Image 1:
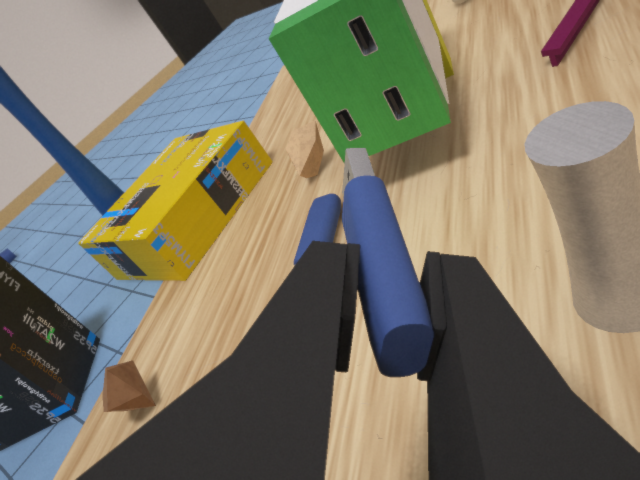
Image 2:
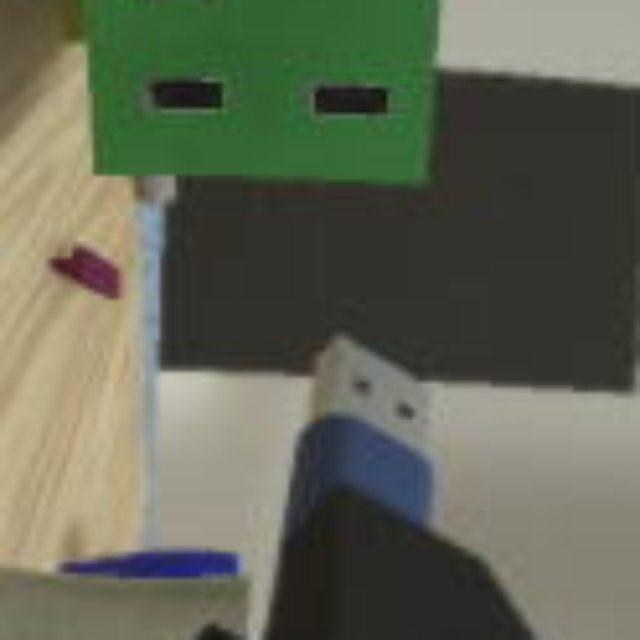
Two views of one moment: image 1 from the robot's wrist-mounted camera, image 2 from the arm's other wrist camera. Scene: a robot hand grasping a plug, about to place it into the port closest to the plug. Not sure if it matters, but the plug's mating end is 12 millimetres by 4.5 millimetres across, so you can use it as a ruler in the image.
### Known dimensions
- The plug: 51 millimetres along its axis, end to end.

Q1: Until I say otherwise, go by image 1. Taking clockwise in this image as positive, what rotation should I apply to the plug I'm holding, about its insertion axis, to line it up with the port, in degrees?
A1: -32.0°

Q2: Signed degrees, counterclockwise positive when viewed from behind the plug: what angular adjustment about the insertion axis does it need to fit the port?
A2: +32.0

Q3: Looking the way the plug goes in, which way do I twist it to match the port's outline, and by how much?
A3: Counterclockwise, 32.0°

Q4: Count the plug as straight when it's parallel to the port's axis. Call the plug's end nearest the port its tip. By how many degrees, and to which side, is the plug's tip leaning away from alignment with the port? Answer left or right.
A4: 12.1 degrees, left

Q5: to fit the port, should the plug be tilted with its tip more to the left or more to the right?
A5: right

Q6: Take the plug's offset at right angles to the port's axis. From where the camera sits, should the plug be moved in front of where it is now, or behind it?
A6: behind

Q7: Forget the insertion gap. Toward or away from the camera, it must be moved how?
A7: Away from the camera

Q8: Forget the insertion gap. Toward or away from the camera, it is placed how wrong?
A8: Too much toward the camera

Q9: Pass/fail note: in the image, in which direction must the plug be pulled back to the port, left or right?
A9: Left
